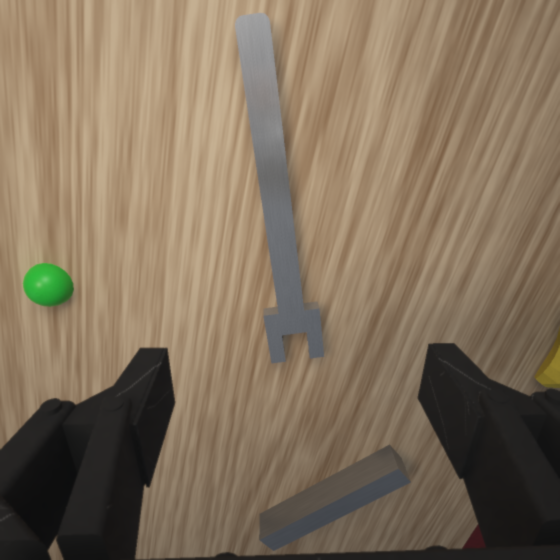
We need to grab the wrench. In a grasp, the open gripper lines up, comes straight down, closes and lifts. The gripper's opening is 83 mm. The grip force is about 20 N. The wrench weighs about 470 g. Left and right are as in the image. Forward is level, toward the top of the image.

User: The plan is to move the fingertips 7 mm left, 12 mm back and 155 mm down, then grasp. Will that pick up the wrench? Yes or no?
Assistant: Yes

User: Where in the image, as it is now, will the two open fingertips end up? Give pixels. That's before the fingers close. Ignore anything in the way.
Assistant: (213, 248) and (329, 247)

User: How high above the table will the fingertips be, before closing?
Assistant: 7 mm

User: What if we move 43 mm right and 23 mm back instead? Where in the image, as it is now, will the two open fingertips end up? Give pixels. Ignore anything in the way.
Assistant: (302, 426) and (530, 421)

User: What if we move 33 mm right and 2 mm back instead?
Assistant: (272, 377) and (517, 373)

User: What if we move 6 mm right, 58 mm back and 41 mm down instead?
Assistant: (217, 416) and (385, 412)

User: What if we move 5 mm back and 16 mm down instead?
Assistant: (182, 358) and (405, 355)

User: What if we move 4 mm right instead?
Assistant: (183, 376) and (432, 372)

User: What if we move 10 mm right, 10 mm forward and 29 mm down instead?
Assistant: (211, 305) and (424, 302)
